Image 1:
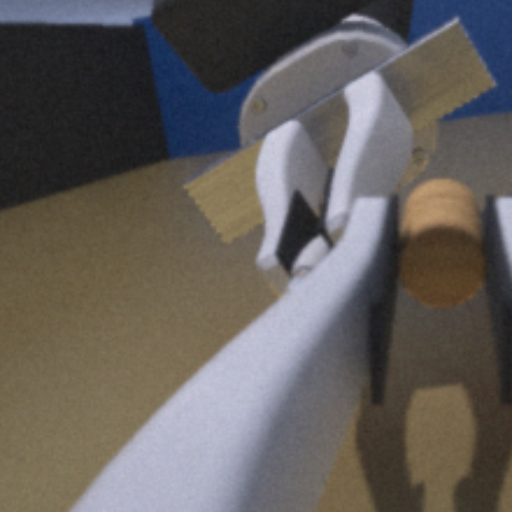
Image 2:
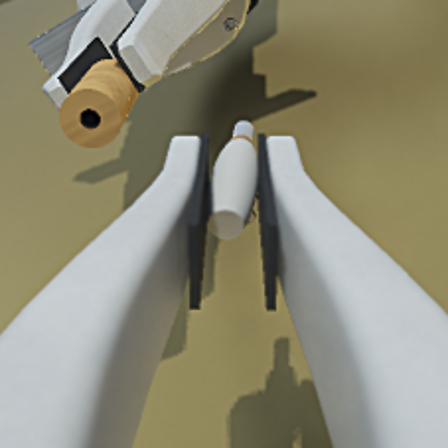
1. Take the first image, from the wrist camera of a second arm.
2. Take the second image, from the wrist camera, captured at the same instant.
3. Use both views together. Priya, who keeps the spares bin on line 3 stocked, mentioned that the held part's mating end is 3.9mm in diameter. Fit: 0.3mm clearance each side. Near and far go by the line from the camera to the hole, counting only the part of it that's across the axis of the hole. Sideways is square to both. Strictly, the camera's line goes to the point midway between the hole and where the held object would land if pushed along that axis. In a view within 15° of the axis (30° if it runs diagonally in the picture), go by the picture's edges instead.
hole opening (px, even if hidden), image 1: [442, 215]
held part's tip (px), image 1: [292, 296]
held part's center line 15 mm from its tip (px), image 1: [313, 270]
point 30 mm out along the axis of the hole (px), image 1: [442, 169]
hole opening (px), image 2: [90, 119]
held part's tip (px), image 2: [244, 129]
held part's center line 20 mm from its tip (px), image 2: [234, 180]
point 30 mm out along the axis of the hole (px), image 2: [49, 179]
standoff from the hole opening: 0.35 cm
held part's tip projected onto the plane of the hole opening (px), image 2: [244, 123]
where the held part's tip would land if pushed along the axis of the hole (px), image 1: [288, 304]
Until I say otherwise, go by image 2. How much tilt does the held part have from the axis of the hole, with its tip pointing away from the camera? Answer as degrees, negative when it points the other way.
-6.9
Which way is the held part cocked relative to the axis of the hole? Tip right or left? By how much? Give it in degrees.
1.0° right
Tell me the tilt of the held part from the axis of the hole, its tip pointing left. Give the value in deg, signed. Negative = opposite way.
-1.0
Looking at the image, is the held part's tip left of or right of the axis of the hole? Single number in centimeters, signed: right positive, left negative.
2.98
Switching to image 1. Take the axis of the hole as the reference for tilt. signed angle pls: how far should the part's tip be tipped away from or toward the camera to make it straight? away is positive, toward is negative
+2.0°
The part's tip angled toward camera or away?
toward
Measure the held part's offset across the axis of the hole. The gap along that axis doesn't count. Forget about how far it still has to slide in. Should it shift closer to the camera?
Yes
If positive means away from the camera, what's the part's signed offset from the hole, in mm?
+22.6 mm
